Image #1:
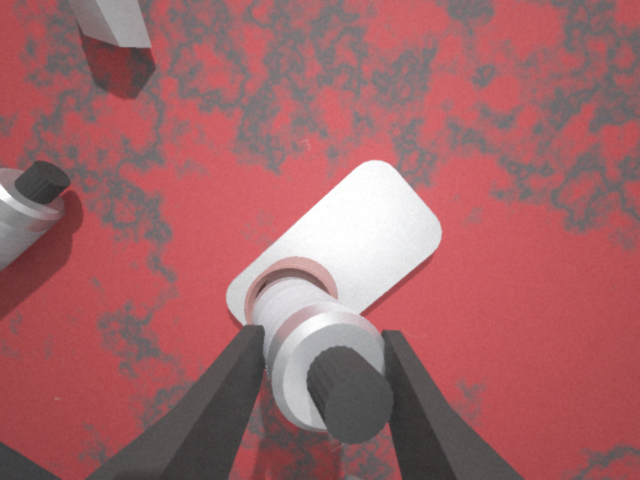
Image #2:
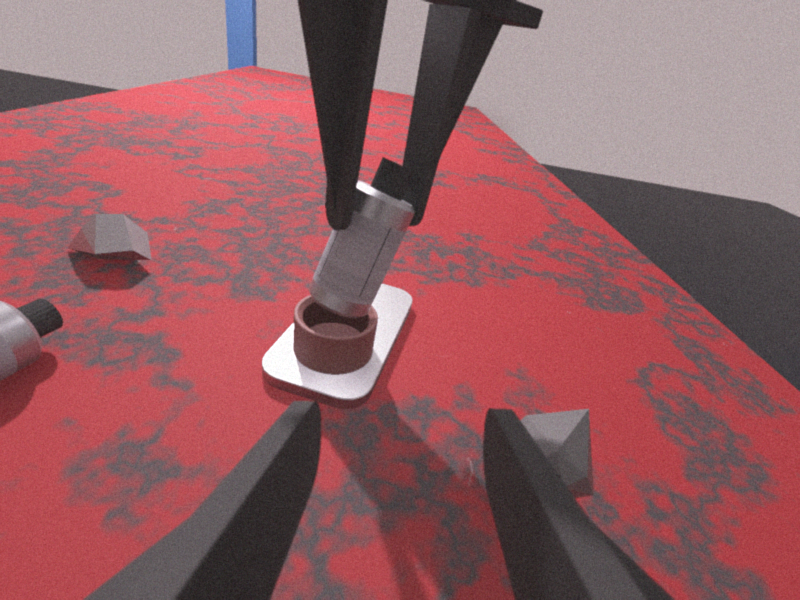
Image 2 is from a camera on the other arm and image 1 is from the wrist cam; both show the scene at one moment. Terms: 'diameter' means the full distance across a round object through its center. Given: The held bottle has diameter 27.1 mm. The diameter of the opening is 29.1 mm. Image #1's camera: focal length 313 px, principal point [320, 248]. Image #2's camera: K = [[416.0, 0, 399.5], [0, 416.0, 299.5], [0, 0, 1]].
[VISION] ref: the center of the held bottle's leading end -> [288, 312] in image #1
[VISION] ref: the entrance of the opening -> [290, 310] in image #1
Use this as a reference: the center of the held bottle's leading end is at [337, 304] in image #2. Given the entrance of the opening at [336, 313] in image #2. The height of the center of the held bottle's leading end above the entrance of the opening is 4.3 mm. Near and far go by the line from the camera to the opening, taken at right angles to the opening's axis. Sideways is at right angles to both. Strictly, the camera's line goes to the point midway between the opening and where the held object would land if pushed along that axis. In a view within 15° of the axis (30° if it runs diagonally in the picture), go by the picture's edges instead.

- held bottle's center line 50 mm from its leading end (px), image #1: [335, 375]
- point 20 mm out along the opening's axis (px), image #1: [280, 331]
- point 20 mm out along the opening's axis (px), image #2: [341, 272]
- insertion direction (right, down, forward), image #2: [-0.16, 0.84, 0.52]
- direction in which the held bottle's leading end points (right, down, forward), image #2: [-0.42, 0.87, 0.26]
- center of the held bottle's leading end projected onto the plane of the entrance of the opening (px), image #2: [336, 312]
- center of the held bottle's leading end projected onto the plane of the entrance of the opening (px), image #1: [290, 309]
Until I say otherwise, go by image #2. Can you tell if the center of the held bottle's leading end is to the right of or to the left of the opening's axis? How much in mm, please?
0 mm
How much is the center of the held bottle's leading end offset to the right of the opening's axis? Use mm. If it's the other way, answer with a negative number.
0
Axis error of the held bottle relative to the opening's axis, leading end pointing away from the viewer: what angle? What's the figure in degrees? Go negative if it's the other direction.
-13
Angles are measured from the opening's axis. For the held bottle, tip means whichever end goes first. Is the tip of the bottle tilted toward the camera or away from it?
toward
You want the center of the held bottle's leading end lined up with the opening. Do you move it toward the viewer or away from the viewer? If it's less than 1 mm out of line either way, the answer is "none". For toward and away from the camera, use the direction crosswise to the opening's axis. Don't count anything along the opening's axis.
none
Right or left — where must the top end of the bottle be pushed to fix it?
It must be pushed to the left.
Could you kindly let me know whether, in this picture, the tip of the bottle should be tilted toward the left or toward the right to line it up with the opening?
The tip should be tilted toward the right.
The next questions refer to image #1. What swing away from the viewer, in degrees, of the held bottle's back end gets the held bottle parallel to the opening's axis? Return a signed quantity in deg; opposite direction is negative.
+12
